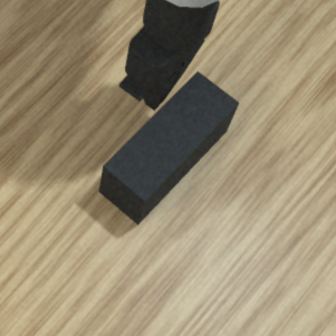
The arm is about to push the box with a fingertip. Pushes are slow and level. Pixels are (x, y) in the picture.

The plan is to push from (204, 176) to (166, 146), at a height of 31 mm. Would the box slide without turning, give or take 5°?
Yes
